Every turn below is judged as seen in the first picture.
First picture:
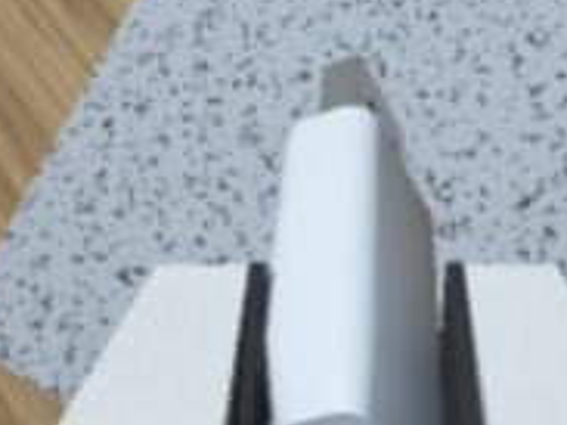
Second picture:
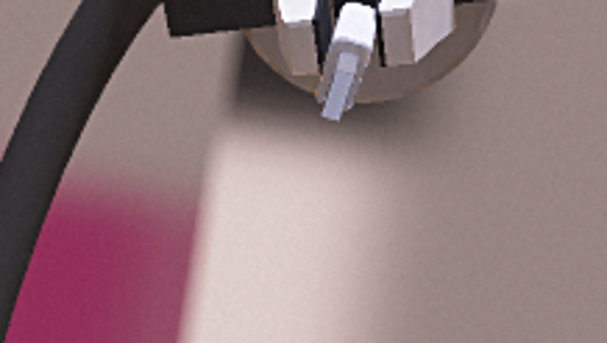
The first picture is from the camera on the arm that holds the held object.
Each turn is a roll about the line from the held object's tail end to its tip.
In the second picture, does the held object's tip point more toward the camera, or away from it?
toward
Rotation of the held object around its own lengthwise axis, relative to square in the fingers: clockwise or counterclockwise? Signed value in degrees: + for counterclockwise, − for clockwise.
24
